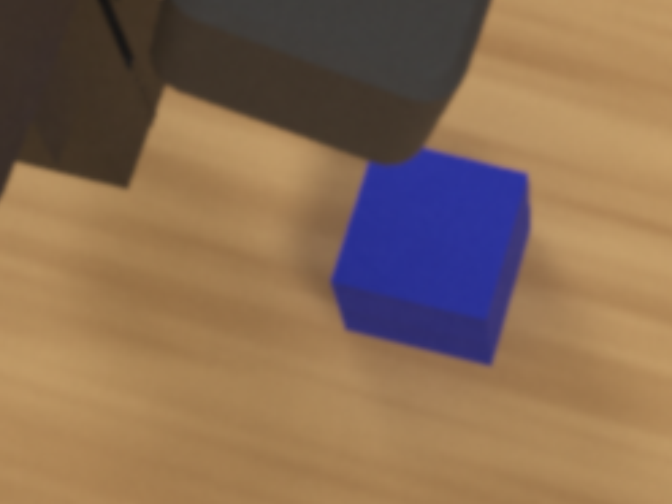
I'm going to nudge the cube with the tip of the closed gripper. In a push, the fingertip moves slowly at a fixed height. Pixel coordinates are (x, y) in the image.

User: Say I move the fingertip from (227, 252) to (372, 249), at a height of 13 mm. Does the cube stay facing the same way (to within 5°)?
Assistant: Yes
